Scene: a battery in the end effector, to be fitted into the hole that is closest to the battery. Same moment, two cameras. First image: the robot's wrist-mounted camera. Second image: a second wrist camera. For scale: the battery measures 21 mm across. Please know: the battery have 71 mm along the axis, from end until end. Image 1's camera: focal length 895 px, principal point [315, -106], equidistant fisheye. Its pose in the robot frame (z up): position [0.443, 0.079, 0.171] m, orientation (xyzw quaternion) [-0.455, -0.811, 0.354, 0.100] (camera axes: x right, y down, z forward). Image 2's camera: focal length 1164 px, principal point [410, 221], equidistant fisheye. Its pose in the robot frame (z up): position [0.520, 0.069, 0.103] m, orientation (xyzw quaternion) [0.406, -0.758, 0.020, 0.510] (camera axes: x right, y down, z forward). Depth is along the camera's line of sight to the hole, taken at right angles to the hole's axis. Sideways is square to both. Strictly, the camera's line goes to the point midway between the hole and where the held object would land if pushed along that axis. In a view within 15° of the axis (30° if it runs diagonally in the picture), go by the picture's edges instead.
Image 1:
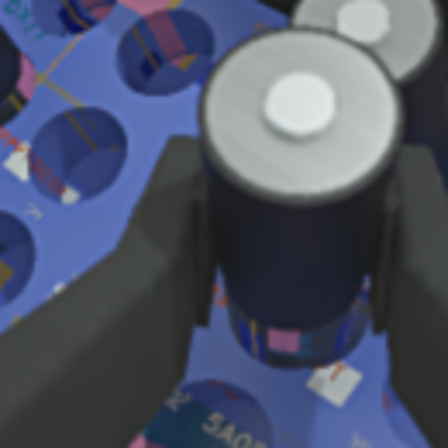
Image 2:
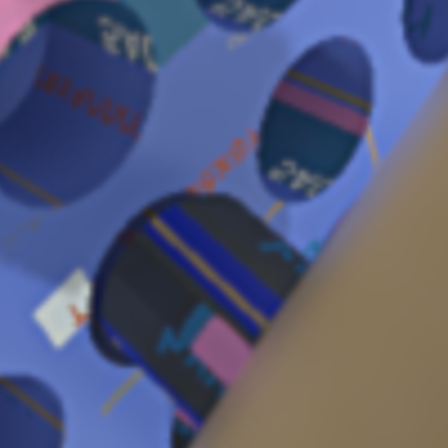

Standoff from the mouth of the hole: 2.0 mm
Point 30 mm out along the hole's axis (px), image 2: [366, 405]
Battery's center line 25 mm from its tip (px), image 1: [293, 262]
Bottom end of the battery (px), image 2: [176, 269]
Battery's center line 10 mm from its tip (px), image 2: [233, 323]
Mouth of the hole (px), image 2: [161, 281]
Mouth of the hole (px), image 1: [306, 310]
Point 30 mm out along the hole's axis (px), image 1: [270, 253]
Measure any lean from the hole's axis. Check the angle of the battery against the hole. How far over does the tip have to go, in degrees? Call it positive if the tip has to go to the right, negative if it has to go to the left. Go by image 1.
+10°
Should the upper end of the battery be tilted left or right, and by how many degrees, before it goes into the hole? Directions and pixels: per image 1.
Left, 10 degrees
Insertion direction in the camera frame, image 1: [0.16, 0.67, 0.73]
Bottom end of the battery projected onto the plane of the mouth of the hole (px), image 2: [164, 262]
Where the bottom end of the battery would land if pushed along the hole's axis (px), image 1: [293, 315]
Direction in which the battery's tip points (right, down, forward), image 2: [-0.71, -0.56, 0.44]
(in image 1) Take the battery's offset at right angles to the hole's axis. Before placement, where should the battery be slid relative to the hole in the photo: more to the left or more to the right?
It should be slid more to the right.
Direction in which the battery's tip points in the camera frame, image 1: [-0.04, 0.69, 0.72]
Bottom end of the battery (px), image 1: [291, 312]
